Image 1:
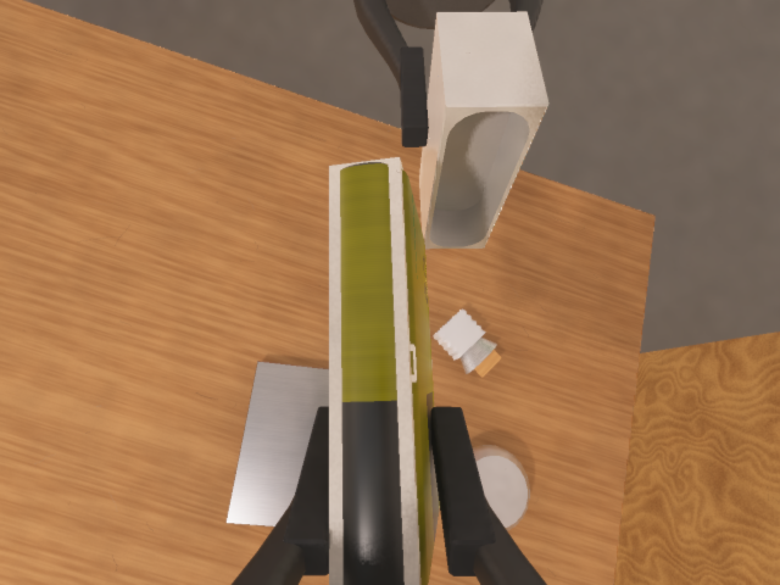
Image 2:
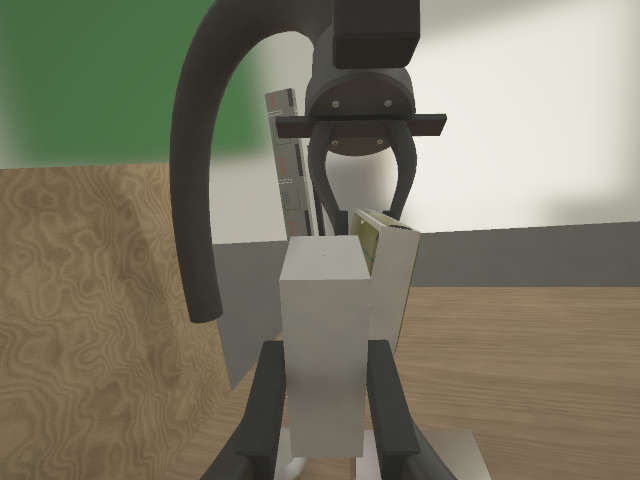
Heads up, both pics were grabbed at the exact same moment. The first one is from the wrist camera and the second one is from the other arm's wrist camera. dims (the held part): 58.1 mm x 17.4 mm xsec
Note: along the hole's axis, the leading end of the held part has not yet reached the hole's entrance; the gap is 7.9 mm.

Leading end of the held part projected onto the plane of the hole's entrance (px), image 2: (390, 309)

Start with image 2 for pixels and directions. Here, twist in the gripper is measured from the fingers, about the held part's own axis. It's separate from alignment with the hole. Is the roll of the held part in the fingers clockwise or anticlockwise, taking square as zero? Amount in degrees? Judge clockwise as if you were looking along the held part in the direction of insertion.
10° anticlockwise
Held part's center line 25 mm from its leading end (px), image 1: (390, 302)
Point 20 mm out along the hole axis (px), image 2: (325, 288)

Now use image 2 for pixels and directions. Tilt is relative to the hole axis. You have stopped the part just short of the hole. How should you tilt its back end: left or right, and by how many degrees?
Right, 3°

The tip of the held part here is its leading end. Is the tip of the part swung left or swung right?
It's swung right.
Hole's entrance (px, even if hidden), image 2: (325, 314)
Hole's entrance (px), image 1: (470, 195)

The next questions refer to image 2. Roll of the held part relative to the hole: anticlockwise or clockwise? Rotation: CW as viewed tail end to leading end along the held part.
Anticlockwise
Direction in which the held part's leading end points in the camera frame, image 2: [0.01, 0.18, -0.98]
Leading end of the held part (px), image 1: (387, 214)
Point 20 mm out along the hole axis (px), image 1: (477, 255)
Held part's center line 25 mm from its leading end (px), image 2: (375, 279)
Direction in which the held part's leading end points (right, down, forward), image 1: [-0.04, -0.97, 0.22]
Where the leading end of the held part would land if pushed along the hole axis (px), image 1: (386, 191)
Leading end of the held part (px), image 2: (386, 298)

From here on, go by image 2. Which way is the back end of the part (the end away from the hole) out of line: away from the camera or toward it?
Away from the camera

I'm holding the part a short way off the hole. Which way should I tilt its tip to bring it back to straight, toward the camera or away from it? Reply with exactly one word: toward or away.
away
